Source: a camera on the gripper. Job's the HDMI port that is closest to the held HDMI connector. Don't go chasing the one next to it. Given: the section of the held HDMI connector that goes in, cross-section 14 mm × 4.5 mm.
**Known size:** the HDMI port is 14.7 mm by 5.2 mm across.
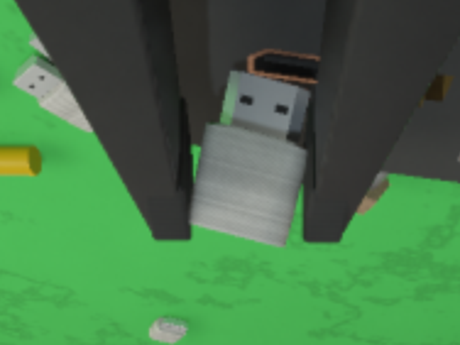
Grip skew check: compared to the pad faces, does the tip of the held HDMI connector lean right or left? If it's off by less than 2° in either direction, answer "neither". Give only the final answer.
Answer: Right
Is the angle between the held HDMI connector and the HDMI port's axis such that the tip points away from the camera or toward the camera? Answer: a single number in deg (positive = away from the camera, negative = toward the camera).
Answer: -27
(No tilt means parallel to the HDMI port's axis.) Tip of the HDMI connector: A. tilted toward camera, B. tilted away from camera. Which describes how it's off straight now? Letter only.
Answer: A
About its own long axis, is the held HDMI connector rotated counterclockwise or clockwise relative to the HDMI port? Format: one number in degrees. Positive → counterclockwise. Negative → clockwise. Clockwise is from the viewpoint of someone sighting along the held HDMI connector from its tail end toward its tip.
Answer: 2
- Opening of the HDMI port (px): (296, 66)
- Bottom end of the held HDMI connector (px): (270, 80)
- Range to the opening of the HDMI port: 14.4 cm
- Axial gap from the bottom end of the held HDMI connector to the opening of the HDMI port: 3 mm
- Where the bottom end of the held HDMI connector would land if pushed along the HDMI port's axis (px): (272, 64)
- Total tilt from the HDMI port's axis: 28°
